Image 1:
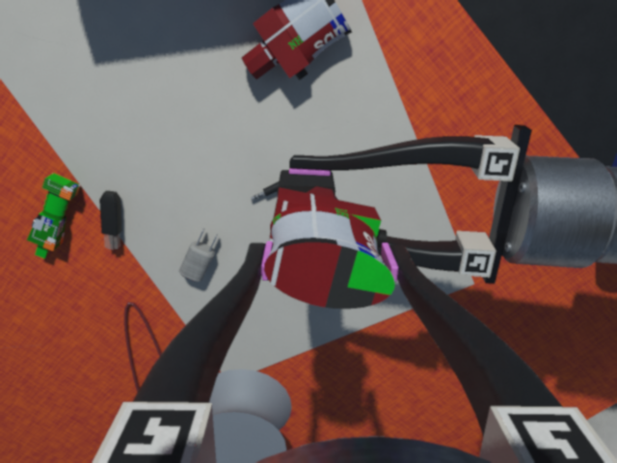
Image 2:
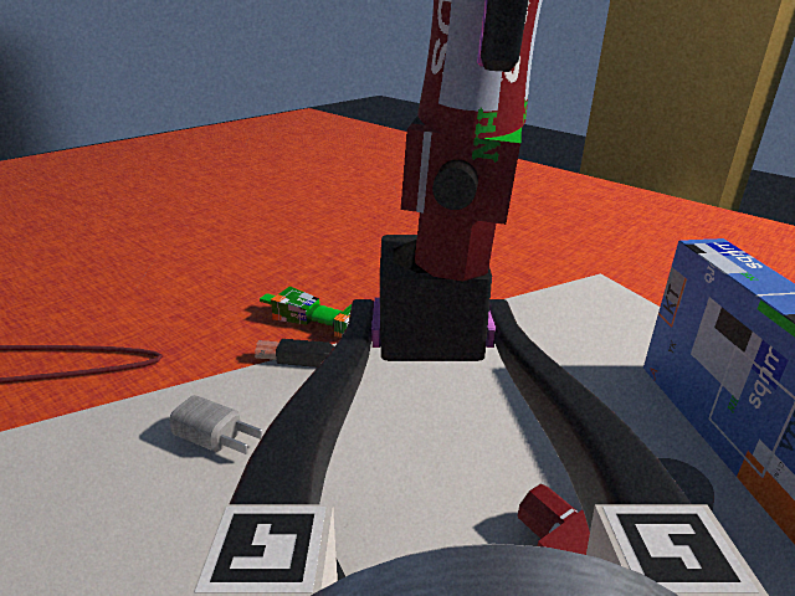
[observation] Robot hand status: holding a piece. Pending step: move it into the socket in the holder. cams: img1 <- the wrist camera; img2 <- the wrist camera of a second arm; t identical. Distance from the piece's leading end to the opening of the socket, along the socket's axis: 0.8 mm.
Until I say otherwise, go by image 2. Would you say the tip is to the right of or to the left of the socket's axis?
right
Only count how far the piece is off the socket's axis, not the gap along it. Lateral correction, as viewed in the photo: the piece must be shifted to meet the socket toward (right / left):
Left
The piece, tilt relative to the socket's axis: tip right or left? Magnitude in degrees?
4 degrees left
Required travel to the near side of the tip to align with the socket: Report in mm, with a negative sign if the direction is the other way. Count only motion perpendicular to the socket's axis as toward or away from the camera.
-6.5
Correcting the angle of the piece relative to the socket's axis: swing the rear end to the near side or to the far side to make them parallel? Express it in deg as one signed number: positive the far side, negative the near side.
1
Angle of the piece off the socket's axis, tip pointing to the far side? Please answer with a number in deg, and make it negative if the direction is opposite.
1
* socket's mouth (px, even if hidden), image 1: (306, 213)
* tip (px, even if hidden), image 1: (319, 205)
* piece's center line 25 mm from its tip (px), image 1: (322, 222)
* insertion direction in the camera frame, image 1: [0.00, -0.44, 0.90]
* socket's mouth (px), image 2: (433, 255)
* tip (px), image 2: (452, 263)
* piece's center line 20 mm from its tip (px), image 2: (461, 193)
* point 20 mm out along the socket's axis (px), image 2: (435, 187)
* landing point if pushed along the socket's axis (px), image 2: (452, 266)
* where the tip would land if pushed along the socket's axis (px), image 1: (319, 204)
